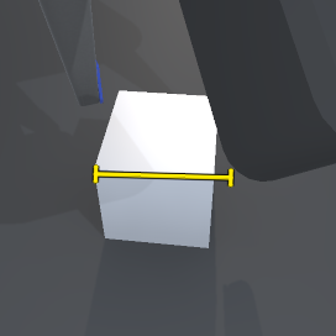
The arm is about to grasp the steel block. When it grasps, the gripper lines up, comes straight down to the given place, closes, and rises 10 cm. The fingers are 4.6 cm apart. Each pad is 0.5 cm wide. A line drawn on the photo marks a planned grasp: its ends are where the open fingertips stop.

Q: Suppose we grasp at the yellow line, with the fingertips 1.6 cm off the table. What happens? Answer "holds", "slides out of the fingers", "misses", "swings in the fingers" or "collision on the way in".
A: holds
